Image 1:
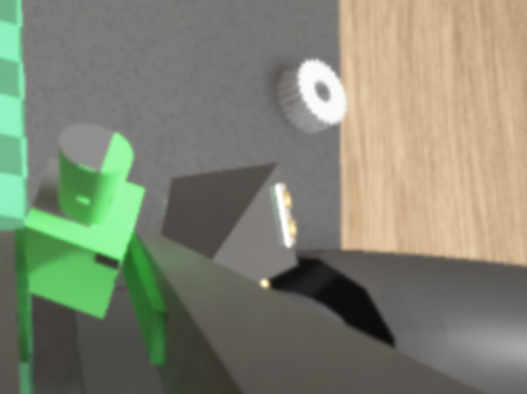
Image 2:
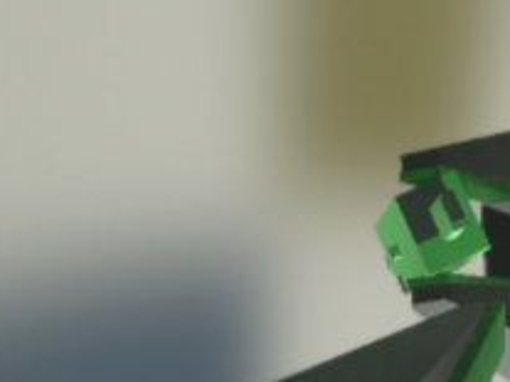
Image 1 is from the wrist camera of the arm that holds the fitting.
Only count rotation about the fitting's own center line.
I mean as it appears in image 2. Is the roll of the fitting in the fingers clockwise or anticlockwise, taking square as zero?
Anticlockwise
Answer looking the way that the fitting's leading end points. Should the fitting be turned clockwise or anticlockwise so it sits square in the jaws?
Anticlockwise
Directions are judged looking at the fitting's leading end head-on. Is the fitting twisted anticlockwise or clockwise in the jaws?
Anticlockwise
